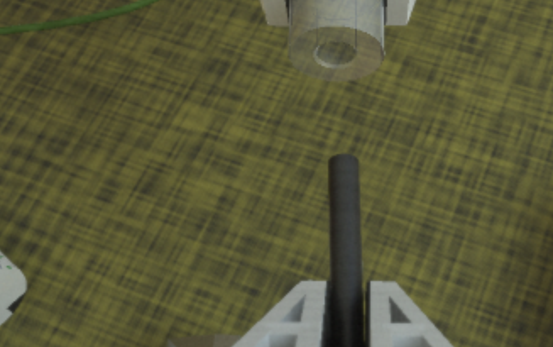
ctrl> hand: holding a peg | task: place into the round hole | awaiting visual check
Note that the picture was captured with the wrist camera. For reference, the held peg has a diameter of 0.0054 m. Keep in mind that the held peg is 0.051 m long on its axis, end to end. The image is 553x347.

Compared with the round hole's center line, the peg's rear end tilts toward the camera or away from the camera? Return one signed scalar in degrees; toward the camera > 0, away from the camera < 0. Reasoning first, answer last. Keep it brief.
If it were straight, the peg would be seen about 65° from end-on
It's seen about 62° from end-on
Its rear end leans 65 - 62 = 3° toward the camera, so its tip points away from the camera
Answer: 3
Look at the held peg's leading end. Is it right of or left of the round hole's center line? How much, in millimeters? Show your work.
Tip at (343, 160), round hole at (336, 55)
Gap along the axis ≈ 21.0 mm
Pushed straight in, it lands at (343, 53)
Its miss has a component of 7.0 px right
Scale that way ≈ 5.54 px/mm
Offset = 7.0 / 5.54 = 1.3 mm
Answer: right, 1.3 mm
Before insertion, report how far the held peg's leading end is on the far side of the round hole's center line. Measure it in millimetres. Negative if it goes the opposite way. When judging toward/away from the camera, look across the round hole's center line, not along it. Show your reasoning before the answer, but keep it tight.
Tip at (343, 160), round hole at (336, 55)
Gap along the axis ≈ 21.0 mm
Pushed straight in, it lands at (343, 53)
Its miss has a component of 2.6 px toward the camera
Scale that way ≈ 3.21 px/mm
Offset = 2.6 / 3.21 = 0.8 mm
Answer: -0.8
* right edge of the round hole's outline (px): (356, 56)
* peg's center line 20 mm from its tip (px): (346, 270)
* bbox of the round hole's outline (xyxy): [316, 43, 356, 67]
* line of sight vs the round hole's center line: 57°
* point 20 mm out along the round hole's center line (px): (336, 157)
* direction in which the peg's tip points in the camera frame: [-0.03, -0.95, 0.31]
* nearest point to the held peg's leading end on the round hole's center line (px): (336, 162)
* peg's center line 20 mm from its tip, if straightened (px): (343, 272)
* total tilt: 3°
